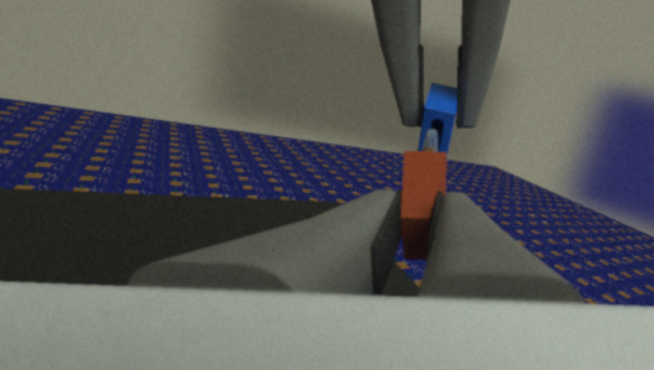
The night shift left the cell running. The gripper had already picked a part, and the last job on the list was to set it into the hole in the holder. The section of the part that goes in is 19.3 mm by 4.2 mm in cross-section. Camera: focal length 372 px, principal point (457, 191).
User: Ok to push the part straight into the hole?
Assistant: No. Roll the part 10 degrees clockwise, as seen from its rear end. Then slide it straight in.
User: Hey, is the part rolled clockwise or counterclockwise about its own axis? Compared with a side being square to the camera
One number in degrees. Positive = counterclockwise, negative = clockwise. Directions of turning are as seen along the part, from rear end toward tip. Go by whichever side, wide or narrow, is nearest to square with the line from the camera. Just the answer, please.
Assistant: 10
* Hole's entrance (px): (434, 142)
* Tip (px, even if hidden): (432, 151)
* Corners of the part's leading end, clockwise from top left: (426, 129), (437, 129), (437, 173), (427, 172)
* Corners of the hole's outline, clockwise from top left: (432, 117), (445, 120), (436, 165), (424, 162)
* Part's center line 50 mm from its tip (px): (416, 236)
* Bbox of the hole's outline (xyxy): [424, 117, 445, 165]
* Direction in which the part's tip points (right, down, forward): [0.03, -0.53, 0.84]
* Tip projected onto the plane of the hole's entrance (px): (434, 141)
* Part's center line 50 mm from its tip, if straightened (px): (416, 236)
